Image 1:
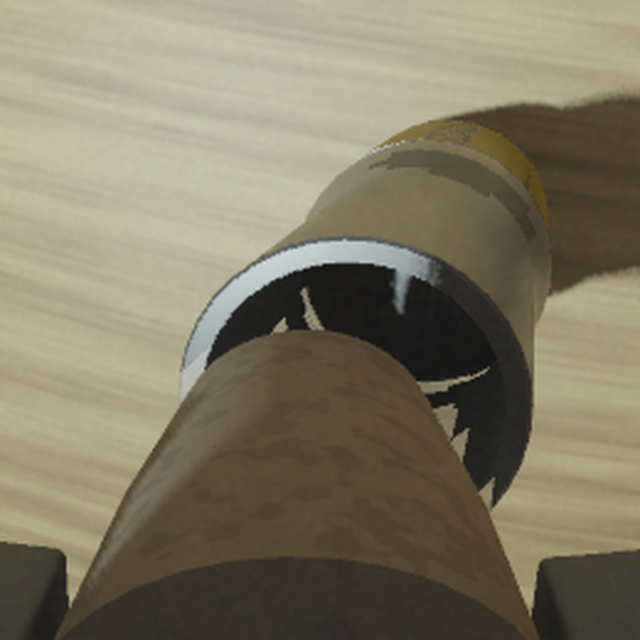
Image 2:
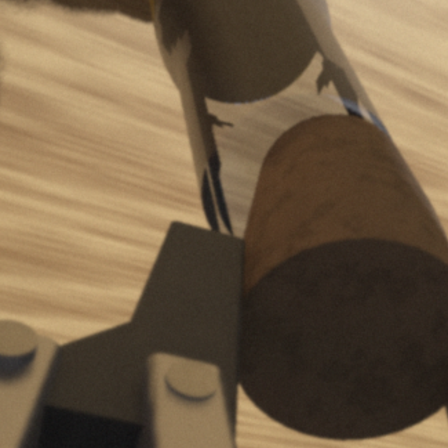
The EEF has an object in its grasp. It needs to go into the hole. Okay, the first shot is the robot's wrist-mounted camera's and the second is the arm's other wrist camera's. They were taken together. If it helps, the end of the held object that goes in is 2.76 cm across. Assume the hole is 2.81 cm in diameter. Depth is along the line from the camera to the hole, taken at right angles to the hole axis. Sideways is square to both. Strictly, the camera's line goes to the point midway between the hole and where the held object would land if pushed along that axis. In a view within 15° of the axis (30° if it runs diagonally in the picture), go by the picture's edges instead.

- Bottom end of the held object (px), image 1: [305, 448]
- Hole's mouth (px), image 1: [350, 409]
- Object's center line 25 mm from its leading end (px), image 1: [300, 600]
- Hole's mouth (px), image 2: [302, 190]
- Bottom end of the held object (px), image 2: [332, 186]
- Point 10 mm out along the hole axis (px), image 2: [315, 226]
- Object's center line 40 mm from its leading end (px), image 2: [354, 336]
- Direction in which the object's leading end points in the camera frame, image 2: [-0.03, -0.62, 0.78]
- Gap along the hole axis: 3 mm
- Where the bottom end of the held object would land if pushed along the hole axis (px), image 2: [328, 177]
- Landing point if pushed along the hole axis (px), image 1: [311, 438]

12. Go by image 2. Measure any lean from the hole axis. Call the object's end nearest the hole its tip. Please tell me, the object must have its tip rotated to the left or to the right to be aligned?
To the left.

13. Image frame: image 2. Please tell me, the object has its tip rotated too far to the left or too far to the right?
Too far to the right.

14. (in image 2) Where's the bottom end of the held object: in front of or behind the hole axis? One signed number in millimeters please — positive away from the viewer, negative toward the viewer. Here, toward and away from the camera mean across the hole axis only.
0

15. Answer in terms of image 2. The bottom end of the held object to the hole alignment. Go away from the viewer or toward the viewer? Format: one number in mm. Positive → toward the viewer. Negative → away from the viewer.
0

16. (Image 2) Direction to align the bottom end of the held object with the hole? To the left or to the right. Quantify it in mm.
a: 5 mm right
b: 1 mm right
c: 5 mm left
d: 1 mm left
c

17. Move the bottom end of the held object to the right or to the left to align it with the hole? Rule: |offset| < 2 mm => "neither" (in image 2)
Left

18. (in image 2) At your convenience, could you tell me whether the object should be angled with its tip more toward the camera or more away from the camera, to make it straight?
Toward

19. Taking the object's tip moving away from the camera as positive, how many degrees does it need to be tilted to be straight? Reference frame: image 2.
-10°
